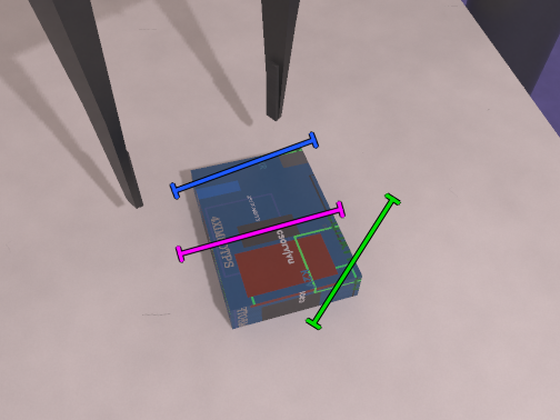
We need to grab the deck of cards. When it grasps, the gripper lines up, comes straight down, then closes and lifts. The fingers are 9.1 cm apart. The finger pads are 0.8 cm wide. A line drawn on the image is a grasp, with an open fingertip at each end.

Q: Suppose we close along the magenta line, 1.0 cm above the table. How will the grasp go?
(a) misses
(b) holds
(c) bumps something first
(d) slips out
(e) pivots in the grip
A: b
